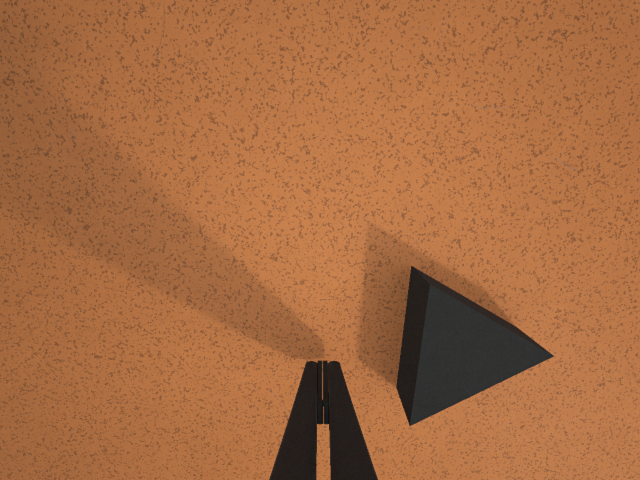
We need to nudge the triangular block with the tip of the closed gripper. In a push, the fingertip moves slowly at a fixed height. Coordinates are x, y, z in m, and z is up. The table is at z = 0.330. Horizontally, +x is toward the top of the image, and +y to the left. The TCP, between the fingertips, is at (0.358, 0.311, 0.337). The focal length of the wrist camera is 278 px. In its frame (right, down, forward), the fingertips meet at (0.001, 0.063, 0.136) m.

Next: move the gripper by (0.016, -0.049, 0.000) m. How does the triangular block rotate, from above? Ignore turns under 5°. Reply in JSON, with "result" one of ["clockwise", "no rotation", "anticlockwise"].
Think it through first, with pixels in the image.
The push goes from (322, 368) to (425, 340).
In the image, it goes mostly right.
The center of mass is at (451, 342). Projected to the push's height, it's at (446, 336).
The push's line passes through the center of mass.
Pushing right, through the center of mass, slides it with almost no turn.
Answer: {"result": "no rotation"}

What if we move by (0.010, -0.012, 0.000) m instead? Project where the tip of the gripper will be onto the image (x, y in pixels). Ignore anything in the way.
(348, 350)
